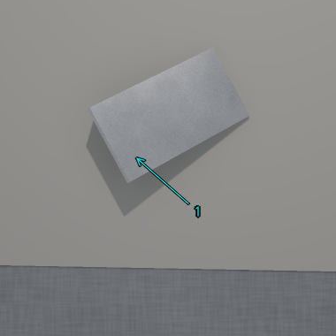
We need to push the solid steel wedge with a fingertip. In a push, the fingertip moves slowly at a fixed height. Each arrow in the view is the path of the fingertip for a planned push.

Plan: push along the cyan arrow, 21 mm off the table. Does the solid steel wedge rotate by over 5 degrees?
Yes.
